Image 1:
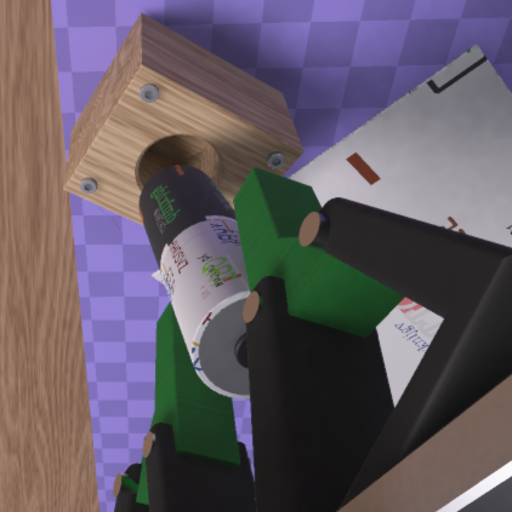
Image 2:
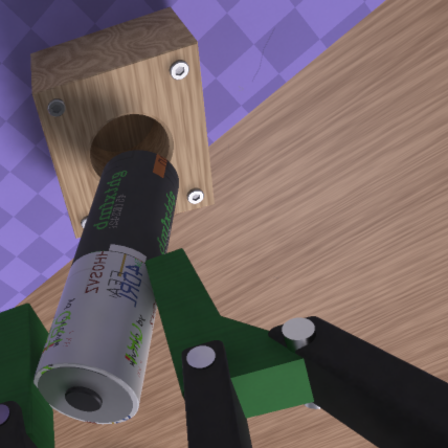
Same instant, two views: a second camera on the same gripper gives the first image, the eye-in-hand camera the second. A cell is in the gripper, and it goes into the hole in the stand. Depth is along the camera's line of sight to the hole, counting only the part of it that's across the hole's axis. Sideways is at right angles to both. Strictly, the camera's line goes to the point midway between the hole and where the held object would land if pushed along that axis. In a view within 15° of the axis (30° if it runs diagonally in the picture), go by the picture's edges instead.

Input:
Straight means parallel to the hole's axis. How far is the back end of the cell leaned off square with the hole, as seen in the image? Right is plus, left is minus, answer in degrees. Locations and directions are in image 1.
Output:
9°
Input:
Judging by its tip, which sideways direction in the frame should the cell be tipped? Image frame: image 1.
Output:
Right
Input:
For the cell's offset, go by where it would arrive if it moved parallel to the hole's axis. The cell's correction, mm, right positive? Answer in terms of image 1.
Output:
1 mm
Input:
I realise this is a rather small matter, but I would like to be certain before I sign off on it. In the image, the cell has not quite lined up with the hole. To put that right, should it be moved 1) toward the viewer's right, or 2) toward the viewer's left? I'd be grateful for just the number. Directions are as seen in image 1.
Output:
1
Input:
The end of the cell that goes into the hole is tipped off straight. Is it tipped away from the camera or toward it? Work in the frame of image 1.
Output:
away
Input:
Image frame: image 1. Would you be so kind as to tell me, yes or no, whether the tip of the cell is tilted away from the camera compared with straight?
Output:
Yes
